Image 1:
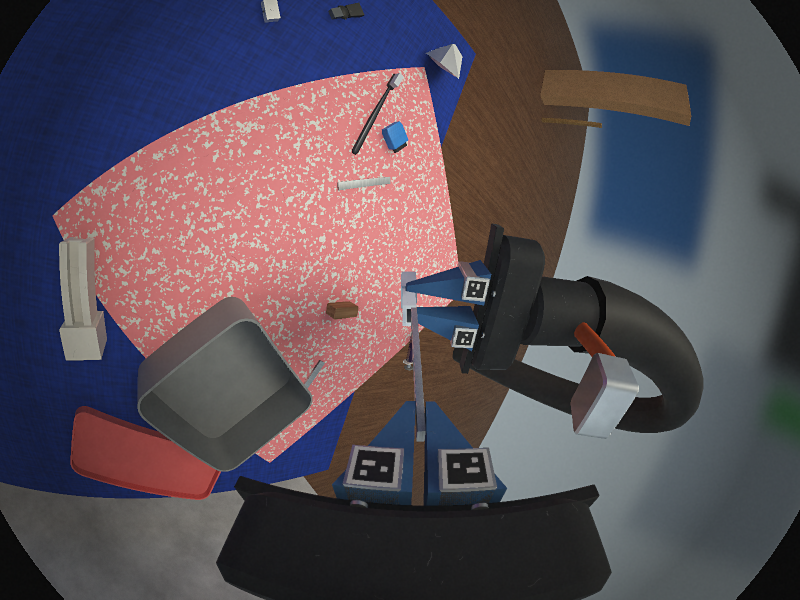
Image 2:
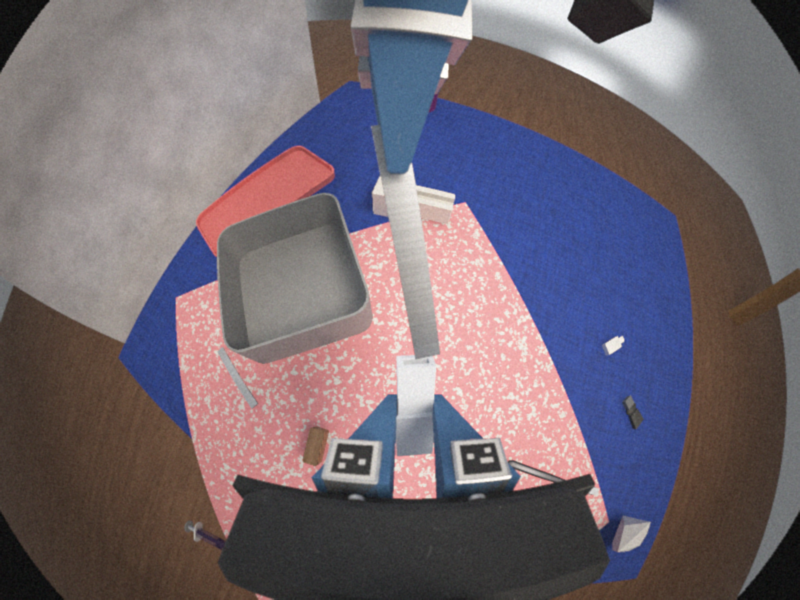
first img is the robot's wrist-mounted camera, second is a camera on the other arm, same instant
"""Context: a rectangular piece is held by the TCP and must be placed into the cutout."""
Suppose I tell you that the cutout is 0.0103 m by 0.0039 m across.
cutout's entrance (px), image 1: x=409, y=316
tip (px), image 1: x=413, y=313
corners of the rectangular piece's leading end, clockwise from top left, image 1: x=411, y=307, x=416, y=307, x=416, y=319, x=410, y=320
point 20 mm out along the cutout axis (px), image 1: x=409, y=332
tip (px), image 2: x=427, y=354
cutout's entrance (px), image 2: x=415, y=361
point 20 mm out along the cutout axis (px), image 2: x=416, y=317
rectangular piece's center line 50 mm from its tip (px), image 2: x=406, y=227
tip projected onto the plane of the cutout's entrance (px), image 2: x=427, y=364
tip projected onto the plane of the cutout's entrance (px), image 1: x=413, y=310
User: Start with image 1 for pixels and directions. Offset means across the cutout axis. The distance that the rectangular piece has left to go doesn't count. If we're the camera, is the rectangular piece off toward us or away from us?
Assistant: toward us
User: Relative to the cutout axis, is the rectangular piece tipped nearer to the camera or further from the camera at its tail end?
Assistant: further
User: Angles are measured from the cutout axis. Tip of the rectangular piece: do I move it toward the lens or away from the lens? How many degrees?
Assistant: Away from the lens, 9.4°
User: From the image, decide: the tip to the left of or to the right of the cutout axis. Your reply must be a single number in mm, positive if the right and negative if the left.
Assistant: 2.9
